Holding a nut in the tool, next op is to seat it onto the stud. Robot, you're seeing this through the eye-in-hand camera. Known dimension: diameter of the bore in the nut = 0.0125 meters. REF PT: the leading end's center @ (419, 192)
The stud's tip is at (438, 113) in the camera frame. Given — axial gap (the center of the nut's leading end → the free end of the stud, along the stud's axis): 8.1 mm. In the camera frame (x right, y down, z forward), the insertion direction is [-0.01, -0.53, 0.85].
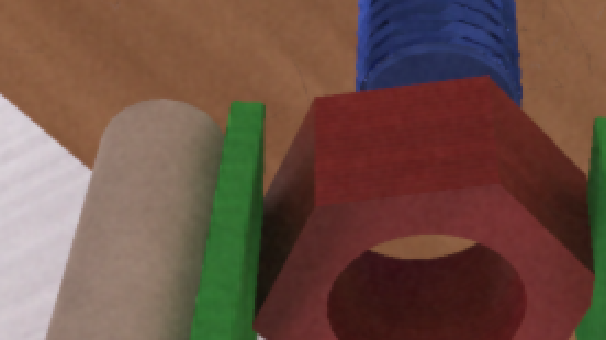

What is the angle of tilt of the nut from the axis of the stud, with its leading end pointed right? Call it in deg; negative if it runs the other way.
-2.2

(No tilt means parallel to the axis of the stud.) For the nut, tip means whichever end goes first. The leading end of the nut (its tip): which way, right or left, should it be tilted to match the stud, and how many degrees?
Right, 2.2°

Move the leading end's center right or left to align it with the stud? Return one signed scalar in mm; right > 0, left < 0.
1.4

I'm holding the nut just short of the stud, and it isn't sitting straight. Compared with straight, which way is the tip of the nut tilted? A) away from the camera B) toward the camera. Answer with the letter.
B

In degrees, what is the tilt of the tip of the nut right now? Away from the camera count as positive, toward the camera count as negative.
-2.3°
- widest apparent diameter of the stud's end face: 164 px
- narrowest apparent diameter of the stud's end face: 128 px
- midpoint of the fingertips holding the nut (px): (423, 213)
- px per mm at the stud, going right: 14.3
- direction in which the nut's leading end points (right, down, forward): [-0.04, -0.56, 0.83]
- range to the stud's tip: 14.0 cm
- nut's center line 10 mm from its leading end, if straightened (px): (420, 299)
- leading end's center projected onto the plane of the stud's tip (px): (419, 114)
